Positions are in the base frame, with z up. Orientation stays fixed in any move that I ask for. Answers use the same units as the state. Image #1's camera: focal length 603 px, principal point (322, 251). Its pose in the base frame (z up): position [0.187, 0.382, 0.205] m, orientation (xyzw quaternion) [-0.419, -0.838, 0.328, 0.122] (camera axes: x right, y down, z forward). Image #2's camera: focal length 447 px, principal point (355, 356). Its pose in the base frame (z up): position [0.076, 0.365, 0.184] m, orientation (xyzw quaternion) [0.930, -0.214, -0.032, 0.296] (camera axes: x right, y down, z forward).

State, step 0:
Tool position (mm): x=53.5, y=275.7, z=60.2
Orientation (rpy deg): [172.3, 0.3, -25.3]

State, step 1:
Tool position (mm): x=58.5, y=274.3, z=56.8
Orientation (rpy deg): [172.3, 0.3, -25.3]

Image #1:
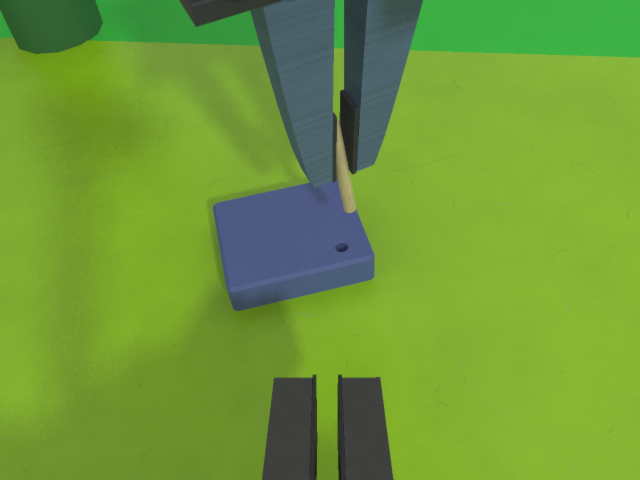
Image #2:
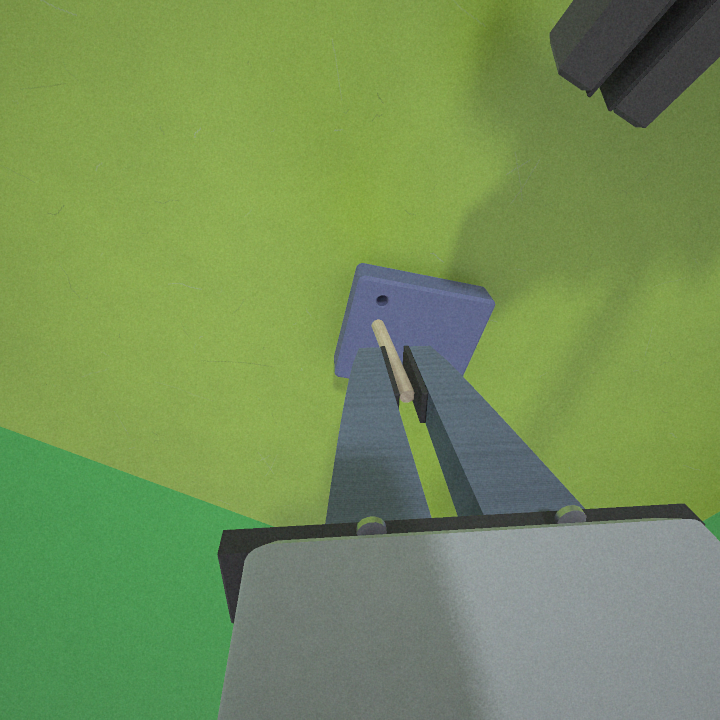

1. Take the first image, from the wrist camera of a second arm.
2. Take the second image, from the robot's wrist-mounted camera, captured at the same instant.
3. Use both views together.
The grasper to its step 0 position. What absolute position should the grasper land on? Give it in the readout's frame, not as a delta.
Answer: x=53.5, y=275.7, z=60.2

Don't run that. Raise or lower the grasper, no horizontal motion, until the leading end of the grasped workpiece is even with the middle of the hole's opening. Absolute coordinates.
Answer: x=58.5, y=274.3, z=35.5

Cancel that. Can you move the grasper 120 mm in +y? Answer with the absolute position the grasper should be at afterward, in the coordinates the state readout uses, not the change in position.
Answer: x=58.5, y=394.3, z=56.8
